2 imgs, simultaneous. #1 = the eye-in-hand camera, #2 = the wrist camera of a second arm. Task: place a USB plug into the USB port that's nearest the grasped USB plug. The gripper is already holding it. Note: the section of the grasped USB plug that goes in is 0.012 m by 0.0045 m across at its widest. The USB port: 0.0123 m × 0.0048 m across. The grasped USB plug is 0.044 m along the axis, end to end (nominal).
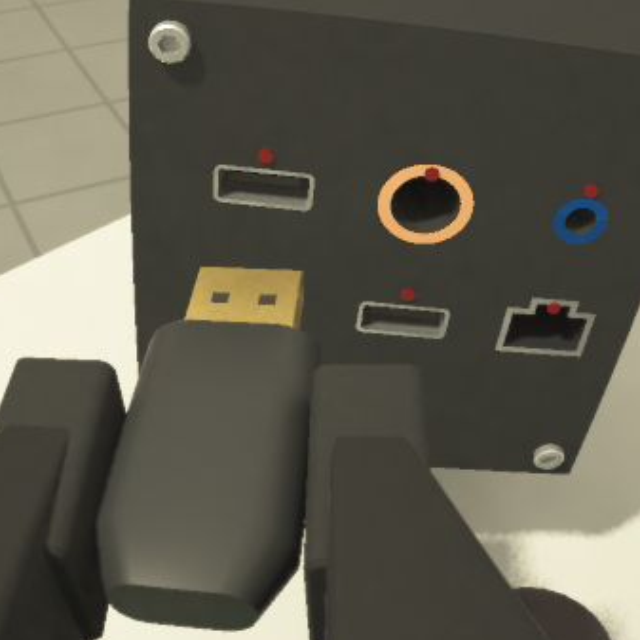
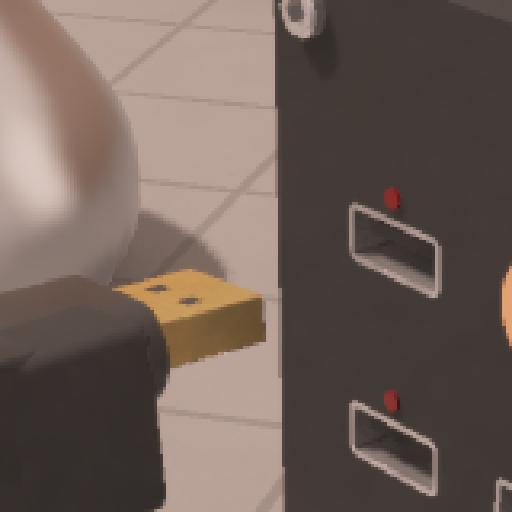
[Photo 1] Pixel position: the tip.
x=252, y=282
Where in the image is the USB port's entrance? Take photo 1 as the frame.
x=263, y=187
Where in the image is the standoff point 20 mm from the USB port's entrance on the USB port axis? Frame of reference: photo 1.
x=246, y=281
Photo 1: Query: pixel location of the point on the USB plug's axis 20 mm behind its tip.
x=224, y=405
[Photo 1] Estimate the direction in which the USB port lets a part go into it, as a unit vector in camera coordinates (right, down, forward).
[0.02, -0.54, 0.84]
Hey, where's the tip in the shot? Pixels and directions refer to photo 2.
x=228, y=304
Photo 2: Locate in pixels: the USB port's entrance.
x=394, y=249
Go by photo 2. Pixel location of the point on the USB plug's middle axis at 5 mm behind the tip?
x=182, y=316
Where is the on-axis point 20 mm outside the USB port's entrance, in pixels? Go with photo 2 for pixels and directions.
x=224, y=301
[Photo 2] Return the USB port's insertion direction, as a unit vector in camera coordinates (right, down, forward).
[0.78, -0.29, 0.55]
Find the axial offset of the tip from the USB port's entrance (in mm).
20.0
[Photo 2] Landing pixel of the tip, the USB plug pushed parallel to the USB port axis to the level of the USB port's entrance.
x=398, y=251
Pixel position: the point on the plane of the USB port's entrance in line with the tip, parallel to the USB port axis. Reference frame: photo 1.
x=268, y=188
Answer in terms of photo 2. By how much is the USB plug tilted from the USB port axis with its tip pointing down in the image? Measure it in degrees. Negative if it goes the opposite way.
1
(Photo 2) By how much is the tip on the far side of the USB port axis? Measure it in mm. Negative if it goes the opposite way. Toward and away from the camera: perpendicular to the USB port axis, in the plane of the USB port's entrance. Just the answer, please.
-0.6
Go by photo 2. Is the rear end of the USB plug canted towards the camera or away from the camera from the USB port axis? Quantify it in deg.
2° away
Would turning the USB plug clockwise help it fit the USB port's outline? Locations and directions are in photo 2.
Yes.
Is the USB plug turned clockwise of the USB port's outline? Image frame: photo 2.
No.
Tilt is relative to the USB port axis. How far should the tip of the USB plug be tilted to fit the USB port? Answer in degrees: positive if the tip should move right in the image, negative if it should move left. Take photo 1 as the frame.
-2°
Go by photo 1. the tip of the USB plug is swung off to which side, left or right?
right
